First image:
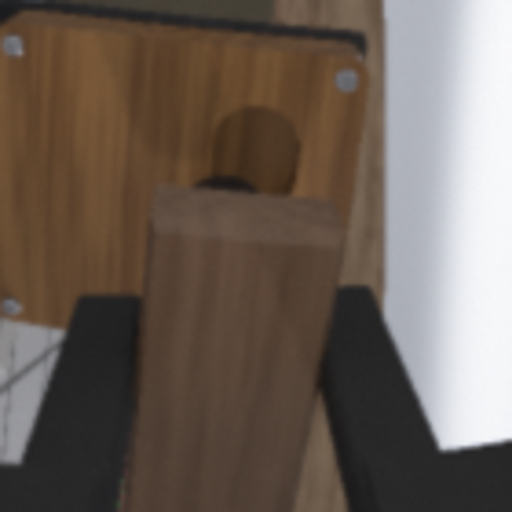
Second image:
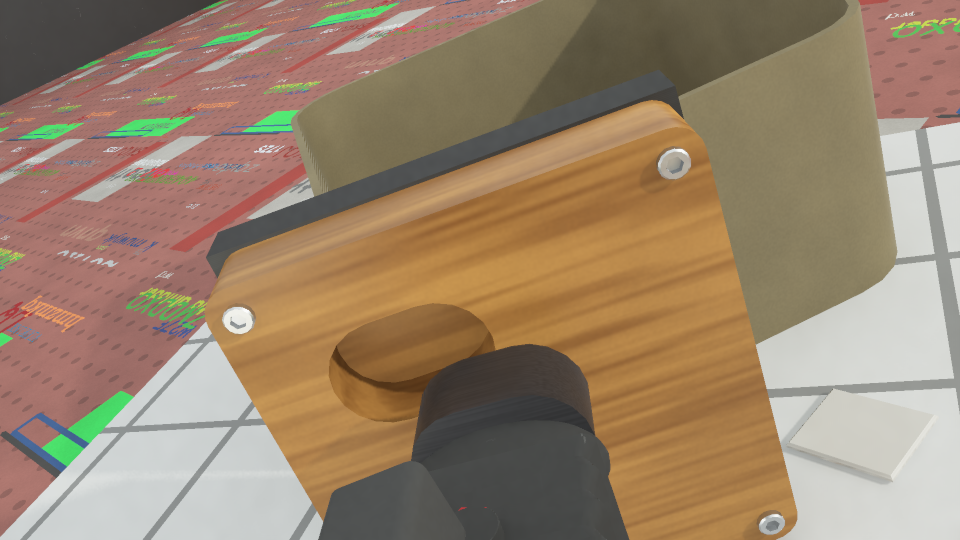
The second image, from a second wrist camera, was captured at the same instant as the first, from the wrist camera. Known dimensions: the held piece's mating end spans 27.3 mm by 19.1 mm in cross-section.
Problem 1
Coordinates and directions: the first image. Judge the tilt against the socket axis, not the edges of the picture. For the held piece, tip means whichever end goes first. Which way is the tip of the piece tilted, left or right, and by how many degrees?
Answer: Left, 4 degrees

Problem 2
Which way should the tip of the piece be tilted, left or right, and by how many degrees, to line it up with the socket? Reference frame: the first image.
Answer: Right, 4 degrees

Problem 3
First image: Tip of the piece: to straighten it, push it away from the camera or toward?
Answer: Toward

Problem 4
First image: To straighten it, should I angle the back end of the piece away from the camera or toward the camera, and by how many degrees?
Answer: Away from the camera, 5 degrees

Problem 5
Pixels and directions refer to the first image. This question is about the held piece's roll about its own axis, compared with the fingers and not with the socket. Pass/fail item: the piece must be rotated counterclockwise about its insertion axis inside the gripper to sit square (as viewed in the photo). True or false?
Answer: True

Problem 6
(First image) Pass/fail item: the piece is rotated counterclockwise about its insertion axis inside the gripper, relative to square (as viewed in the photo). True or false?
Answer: False

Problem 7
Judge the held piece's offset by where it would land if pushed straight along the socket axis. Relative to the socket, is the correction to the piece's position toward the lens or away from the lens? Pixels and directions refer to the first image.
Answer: Toward the lens

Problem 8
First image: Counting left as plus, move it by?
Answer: -6 mm

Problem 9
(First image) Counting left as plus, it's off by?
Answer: 6 mm
